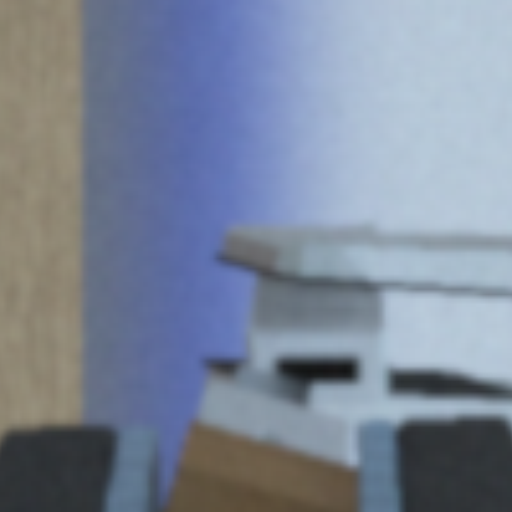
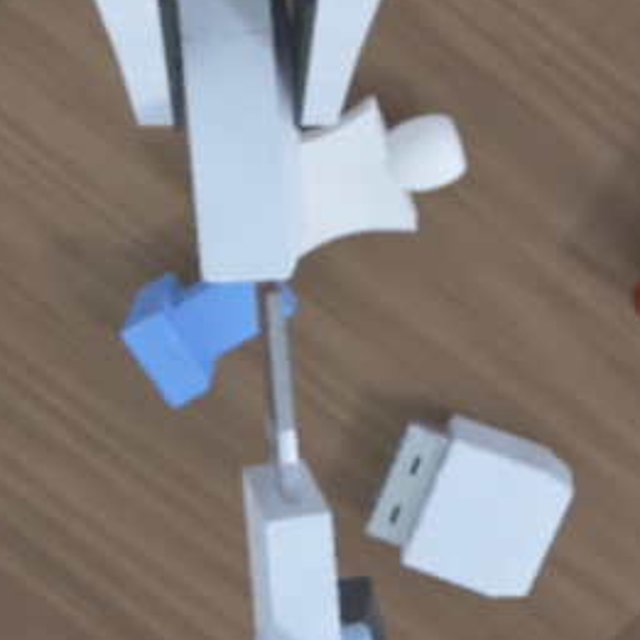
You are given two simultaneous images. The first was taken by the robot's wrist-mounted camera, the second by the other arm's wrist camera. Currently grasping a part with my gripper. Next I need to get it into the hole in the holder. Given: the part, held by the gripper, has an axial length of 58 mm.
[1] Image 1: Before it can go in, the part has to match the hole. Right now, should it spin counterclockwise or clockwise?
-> counterclockwise
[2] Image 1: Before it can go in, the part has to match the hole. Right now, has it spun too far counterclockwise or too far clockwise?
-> clockwise
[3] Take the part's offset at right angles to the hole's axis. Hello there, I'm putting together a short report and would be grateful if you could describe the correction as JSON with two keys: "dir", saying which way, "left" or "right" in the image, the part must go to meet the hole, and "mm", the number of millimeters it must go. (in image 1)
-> {"dir": "right", "mm": 3.1}
